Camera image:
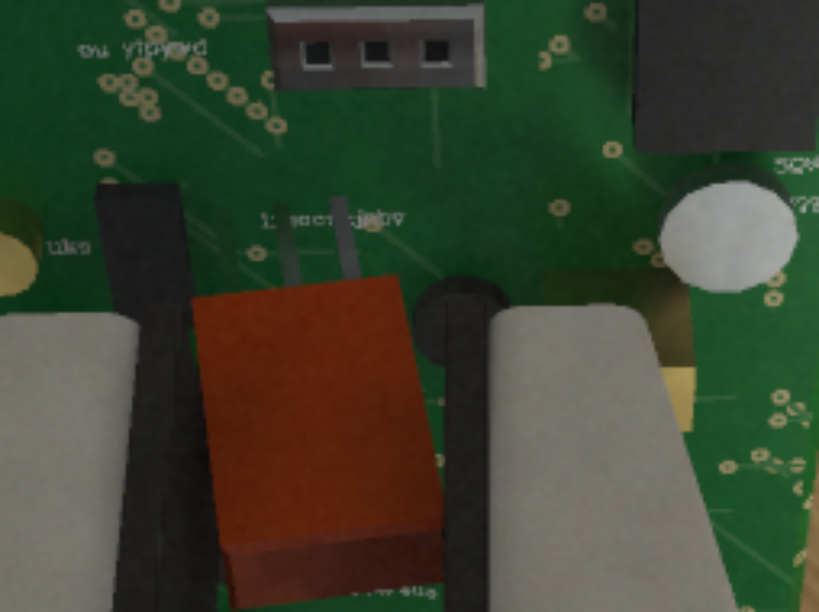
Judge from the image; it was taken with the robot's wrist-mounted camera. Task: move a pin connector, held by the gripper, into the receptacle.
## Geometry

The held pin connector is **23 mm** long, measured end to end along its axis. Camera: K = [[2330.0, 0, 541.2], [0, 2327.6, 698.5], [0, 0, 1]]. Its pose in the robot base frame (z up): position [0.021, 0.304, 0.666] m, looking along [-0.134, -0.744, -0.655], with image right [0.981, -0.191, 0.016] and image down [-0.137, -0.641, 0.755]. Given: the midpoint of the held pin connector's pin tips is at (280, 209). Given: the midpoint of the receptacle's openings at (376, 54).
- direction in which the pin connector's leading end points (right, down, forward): [-0.17, -0.74, 0.65]
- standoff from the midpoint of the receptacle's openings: 2 mm
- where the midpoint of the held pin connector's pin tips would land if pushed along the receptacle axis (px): (283, 186)
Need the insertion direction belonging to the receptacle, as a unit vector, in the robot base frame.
[0.00, 0.00, -1.00]
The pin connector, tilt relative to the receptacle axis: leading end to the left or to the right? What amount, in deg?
left, 9°
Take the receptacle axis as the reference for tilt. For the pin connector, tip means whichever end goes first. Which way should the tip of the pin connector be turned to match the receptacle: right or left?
Right
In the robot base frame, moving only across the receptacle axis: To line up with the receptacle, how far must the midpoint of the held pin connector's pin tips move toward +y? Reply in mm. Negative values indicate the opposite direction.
6
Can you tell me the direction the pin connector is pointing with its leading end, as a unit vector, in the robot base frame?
[-0.15, 0.03, -0.99]
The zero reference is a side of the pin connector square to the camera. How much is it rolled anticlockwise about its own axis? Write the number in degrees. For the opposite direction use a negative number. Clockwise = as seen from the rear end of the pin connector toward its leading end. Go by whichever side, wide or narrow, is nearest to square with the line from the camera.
-2
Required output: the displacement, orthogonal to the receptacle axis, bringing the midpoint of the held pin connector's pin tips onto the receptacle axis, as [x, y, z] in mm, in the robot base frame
[5.8, 5.8, 0.0]
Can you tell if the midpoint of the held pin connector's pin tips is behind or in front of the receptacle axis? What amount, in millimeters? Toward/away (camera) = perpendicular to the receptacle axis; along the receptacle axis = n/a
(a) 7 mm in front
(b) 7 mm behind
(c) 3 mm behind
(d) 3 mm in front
b
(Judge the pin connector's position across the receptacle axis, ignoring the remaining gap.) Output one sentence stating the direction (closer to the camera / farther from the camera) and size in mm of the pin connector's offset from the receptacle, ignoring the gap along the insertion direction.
The pin connector is 7 mm farther from the camera.
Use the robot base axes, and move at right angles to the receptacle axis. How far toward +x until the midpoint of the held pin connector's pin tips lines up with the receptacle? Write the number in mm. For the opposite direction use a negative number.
6
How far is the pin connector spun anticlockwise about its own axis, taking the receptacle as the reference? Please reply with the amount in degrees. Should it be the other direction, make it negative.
0
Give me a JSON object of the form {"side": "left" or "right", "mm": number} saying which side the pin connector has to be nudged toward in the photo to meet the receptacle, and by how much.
{"side": "right", "mm": 4}
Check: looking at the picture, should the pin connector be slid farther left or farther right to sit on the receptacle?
Farther right
